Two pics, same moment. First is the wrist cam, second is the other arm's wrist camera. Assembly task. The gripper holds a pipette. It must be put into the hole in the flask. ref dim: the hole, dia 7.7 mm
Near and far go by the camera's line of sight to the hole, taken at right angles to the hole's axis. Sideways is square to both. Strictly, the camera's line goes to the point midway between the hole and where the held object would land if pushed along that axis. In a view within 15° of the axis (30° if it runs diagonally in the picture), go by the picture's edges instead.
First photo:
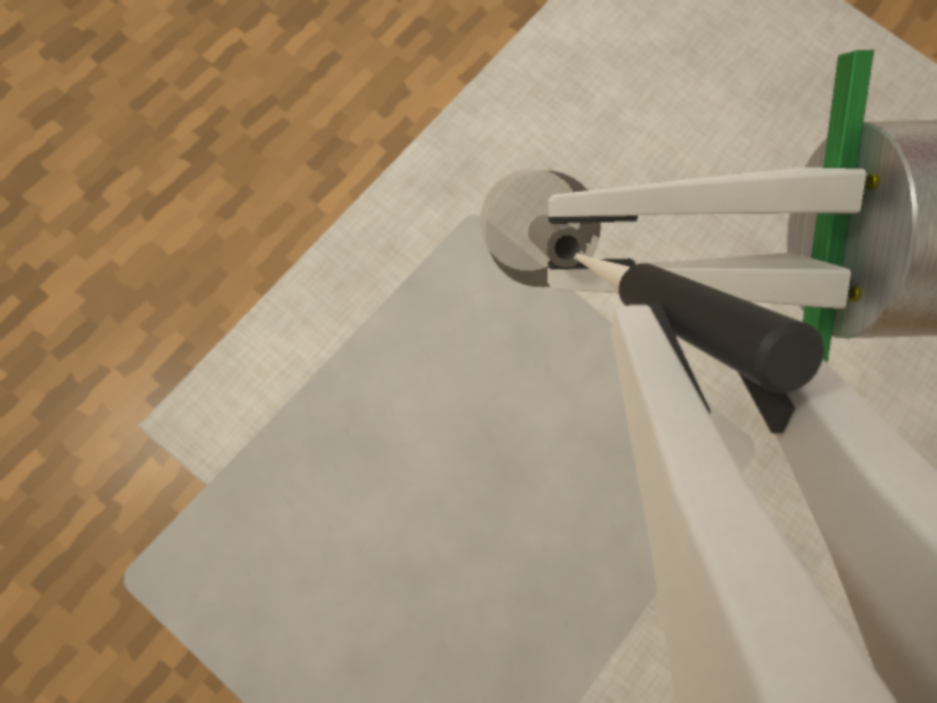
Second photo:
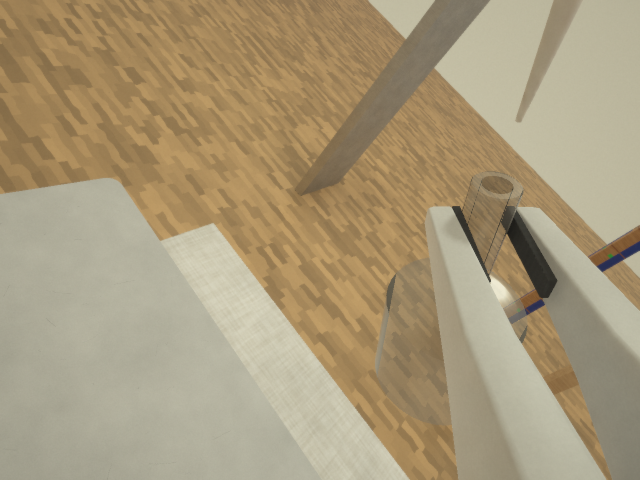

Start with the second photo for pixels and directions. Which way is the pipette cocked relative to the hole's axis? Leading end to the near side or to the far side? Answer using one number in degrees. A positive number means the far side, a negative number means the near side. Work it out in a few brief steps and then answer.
If it were straight, the pipette would be seen about 66° from end-on
It's seen about 60° from end-on
Its tail end leans 66 - 60 = 6° to the near side, so its leading end points to the far side
Answer: 6
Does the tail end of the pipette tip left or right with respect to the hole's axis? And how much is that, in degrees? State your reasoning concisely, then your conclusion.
Leading end at (518, 120)
20 mm back along its center line: (556, 27)
If it were straight, that would be at (552, 22)
The difference has a component of 5.5 px right
At about 5.79 px/mm, that's 5.5 / 5.79 = 0.9 mm
Its tail end leans asin(0.9 / 20) = 3° that way, so its leading end points left
Answer: right, 3°
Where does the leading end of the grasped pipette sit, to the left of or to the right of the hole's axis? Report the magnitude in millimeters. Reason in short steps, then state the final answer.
Leading end at (518, 120), hole at (497, 184)
Gap along the axis ≈ 17.1 mm
Pushed straight in, it lands at (496, 184)
Its miss has a component of 1.0 px left
Scale that way ≈ 4.3 px/mm
Offset = 1.0 / 4.3 = 0.2 mm
Answer: left, 0.2 mm
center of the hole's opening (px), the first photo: (566, 247)
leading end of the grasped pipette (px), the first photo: (578, 256)
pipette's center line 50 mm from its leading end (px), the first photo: (653, 292)
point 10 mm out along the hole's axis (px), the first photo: (573, 252)
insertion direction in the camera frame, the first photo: [-0.04, -0.30, 0.95]
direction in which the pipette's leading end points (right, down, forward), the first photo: [-0.15, -0.29, 0.94]
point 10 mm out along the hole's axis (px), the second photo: (509, 149)
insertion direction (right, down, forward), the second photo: [-0.01, 0.74, 0.68]
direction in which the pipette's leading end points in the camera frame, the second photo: [-0.01, 0.66, 0.75]
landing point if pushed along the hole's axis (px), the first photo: (566, 248)
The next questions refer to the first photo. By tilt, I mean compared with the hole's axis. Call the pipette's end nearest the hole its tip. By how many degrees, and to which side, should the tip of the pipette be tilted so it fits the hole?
6° to the right
